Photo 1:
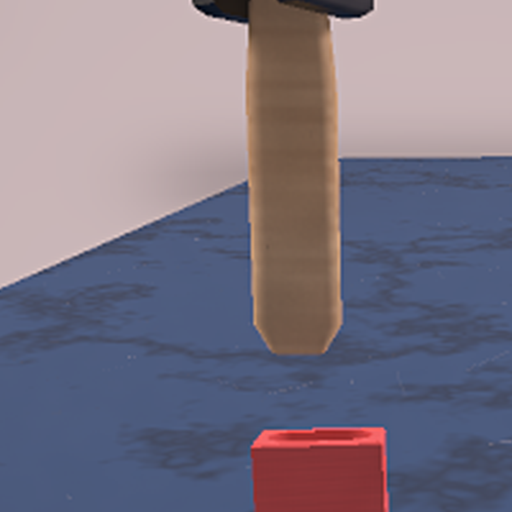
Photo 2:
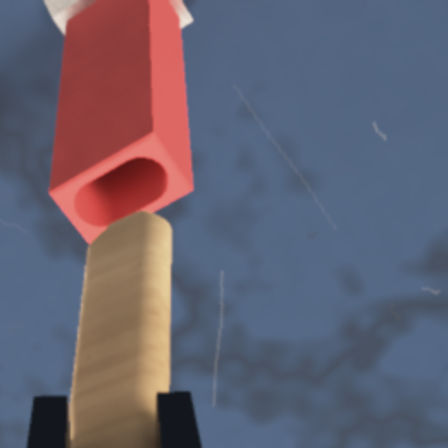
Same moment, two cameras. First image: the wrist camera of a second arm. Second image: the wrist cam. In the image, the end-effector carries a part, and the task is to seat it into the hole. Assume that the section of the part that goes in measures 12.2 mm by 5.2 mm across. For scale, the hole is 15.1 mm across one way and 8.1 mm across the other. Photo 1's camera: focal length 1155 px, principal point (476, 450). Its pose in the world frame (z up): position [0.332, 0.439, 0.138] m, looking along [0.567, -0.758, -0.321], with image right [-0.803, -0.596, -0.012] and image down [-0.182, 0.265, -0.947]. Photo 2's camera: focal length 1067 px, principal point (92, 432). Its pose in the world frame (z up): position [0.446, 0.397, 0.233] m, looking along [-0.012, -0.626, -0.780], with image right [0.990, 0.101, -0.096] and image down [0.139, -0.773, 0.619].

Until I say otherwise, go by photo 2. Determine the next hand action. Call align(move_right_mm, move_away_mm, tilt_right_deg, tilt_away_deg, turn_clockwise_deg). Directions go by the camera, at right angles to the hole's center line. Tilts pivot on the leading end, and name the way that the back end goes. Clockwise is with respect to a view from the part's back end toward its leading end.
align(-1.4, 2.3, 2, 1, -4)
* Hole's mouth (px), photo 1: (320, 435)
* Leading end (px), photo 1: (298, 352)
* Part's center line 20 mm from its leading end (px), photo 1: (294, 206)
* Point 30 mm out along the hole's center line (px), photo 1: (310, 221)
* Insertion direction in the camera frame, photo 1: [0.02, 0.98, 0.20]
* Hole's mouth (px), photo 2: (120, 192)
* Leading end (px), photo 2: (130, 225)
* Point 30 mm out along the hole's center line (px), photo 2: (119, 320)
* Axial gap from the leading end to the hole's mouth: 12 mm
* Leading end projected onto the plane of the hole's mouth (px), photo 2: (130, 179)
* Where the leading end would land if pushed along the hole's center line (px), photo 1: (302, 437)
